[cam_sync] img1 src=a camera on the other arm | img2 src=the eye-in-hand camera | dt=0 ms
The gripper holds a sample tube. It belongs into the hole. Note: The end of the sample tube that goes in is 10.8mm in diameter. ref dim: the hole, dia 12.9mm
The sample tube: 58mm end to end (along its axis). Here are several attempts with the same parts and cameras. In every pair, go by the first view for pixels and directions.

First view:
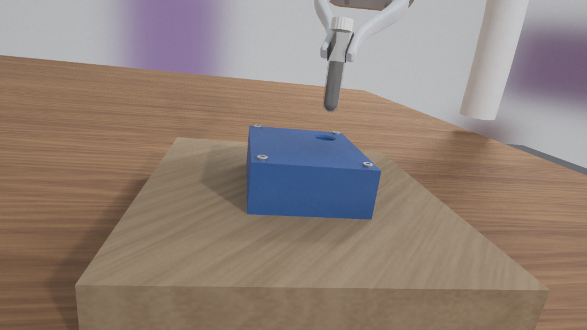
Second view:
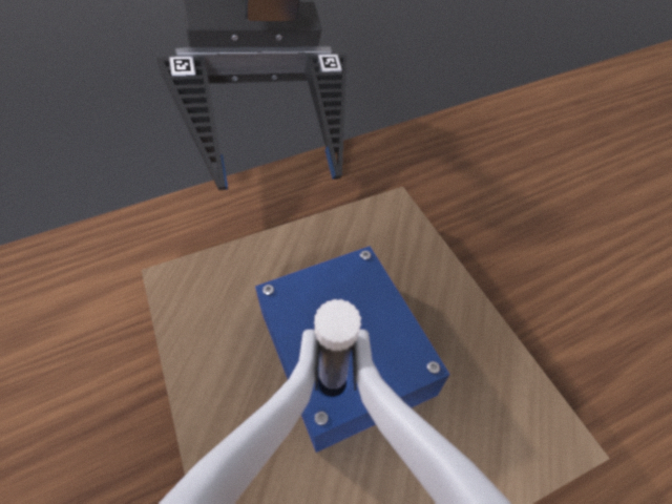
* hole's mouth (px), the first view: (324, 137)

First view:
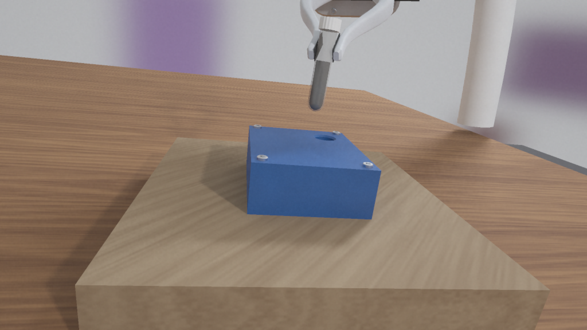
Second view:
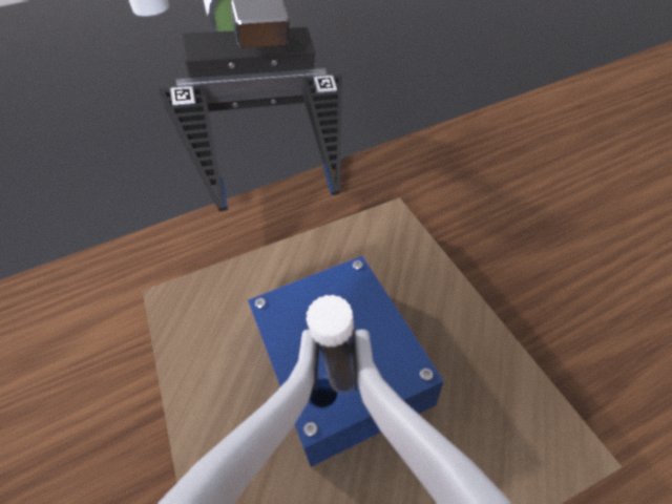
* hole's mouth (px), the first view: (324, 137)

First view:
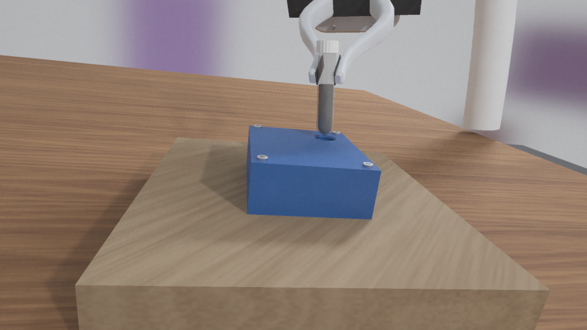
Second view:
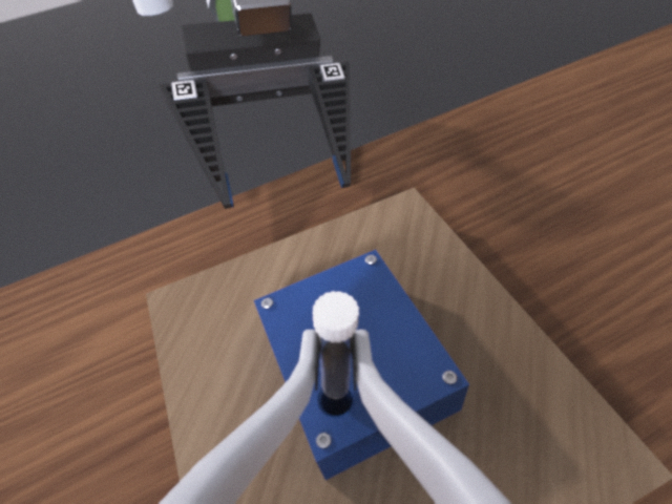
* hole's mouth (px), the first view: (324, 137)

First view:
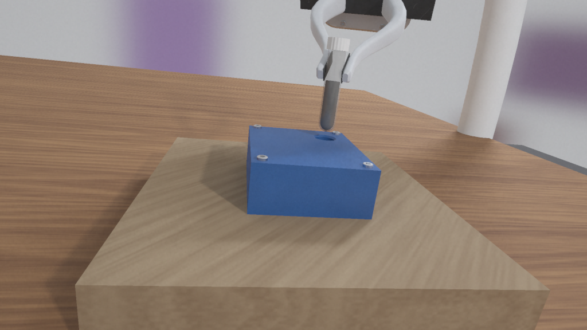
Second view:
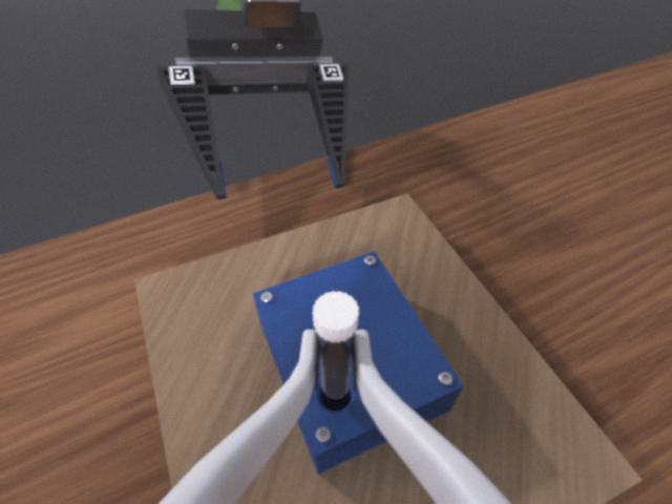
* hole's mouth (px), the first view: (324, 137)

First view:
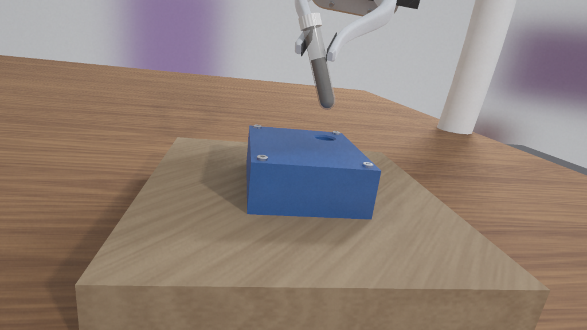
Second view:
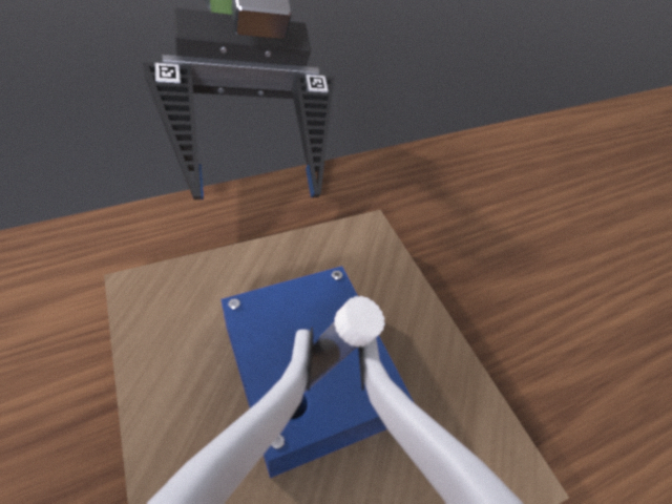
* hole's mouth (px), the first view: (324, 137)
